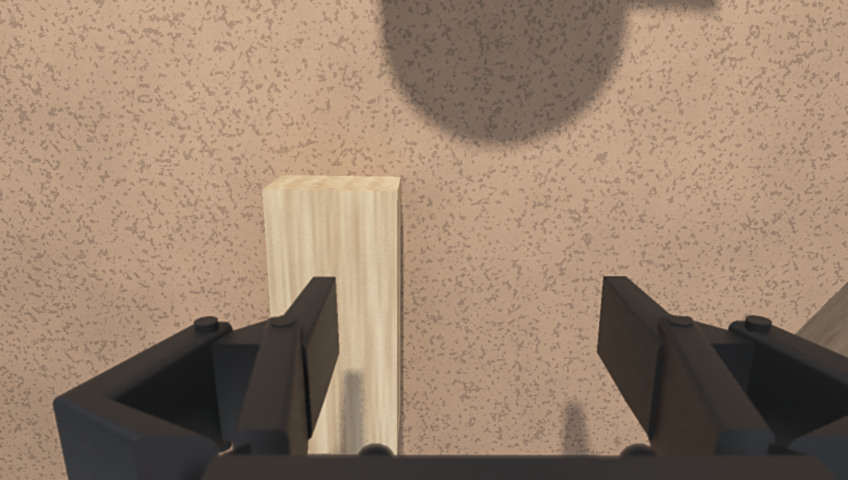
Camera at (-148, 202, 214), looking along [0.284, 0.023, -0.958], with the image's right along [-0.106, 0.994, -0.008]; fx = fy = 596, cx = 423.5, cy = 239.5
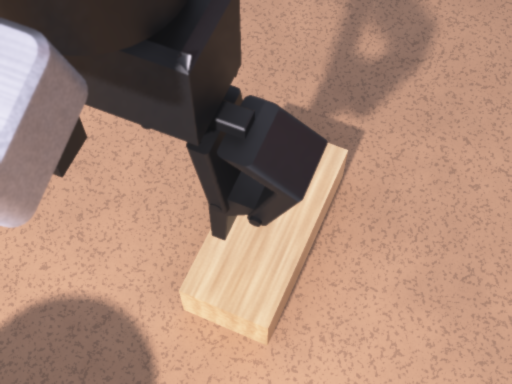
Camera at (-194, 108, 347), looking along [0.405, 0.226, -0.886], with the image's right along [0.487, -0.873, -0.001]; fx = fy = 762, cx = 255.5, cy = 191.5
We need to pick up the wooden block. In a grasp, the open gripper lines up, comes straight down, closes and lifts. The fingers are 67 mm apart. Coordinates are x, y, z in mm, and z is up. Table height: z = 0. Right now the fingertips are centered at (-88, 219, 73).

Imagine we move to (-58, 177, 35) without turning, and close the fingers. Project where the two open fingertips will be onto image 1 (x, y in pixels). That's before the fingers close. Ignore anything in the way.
(223, 341) and (427, 341)

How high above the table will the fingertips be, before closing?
35 mm

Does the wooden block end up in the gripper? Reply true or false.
false

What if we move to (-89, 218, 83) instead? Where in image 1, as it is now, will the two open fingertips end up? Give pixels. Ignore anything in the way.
(329, 328) and (609, 327)

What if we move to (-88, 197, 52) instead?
(275, 279) and (507, 279)
